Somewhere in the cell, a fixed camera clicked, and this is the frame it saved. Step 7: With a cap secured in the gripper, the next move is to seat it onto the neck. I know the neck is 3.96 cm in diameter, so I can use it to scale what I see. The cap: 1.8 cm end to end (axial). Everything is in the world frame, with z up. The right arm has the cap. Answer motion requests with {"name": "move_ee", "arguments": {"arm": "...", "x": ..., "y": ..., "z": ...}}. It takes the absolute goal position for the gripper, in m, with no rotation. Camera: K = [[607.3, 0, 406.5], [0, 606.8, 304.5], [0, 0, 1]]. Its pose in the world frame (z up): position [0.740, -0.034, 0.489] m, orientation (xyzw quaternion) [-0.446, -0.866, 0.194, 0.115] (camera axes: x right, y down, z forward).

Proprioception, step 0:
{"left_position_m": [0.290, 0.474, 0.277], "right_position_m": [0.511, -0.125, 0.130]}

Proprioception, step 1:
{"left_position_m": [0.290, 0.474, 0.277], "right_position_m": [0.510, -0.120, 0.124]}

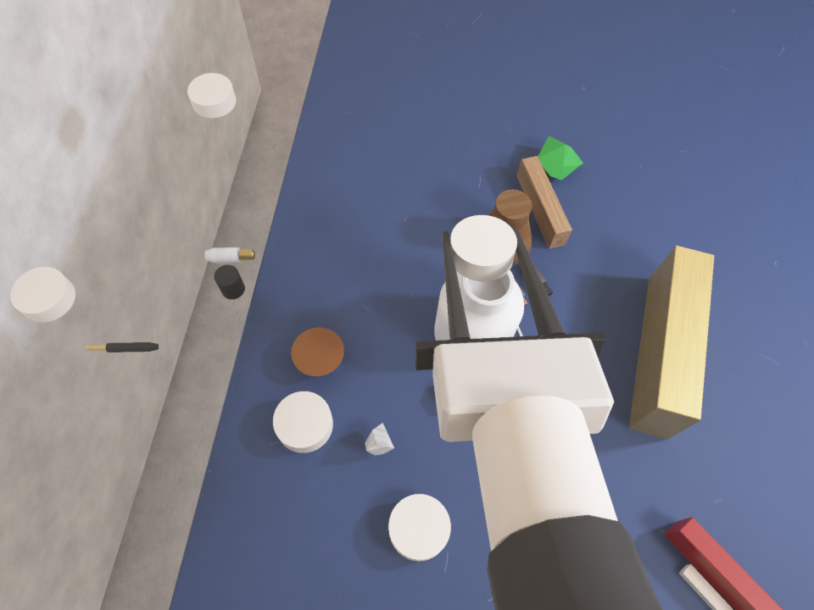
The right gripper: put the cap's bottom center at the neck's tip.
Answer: {"name": "move_ee", "arguments": {"arm": "right", "x": 0.512, "y": -0.109, "z": 0.101}}
